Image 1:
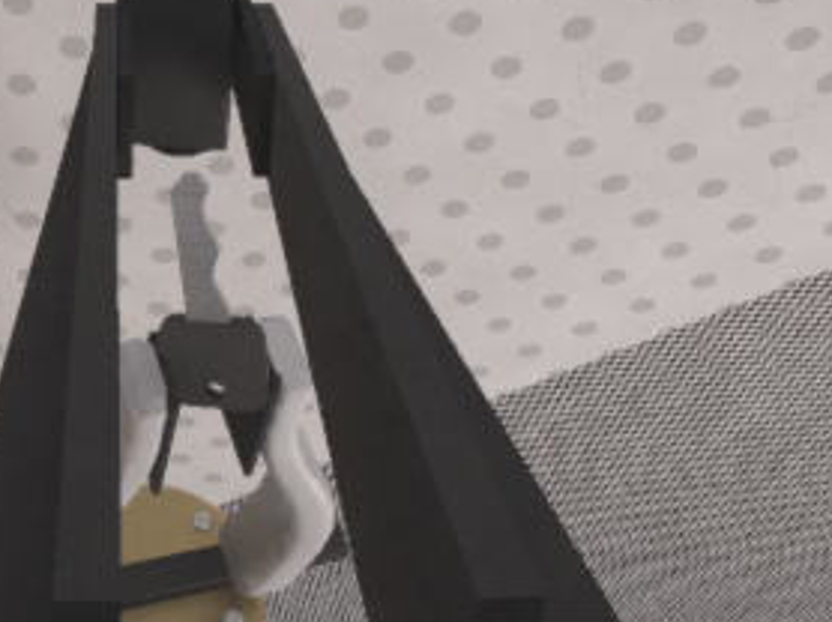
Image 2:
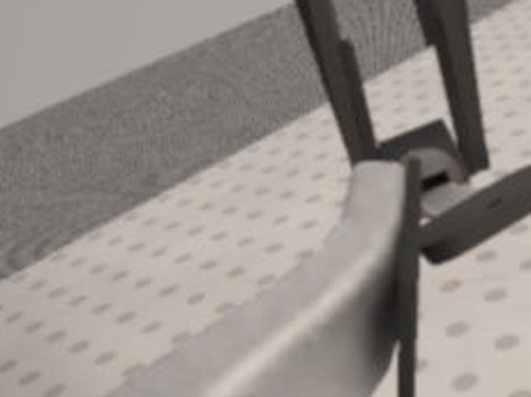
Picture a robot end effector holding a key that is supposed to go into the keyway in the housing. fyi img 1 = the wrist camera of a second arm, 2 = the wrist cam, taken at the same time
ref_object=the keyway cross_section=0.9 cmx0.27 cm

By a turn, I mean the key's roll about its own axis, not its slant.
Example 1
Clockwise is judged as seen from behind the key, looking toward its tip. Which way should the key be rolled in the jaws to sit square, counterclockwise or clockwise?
Clockwise
